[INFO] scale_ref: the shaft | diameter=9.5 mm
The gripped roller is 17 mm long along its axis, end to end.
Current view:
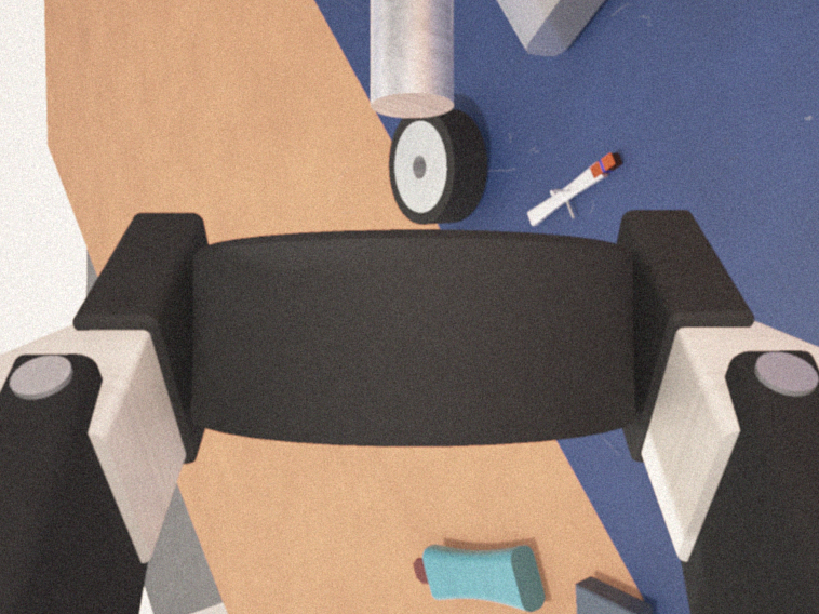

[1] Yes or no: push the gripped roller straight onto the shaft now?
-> Yes. It's lined up and straight, so slide it straight on.
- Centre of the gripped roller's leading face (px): (412, 255)
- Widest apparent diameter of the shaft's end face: 83 px
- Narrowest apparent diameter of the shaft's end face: 25 px
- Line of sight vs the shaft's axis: 73 deg
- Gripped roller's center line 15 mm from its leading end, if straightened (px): (413, 388)
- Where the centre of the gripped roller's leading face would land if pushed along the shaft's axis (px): (412, 105)
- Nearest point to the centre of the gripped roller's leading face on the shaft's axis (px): (413, 255)
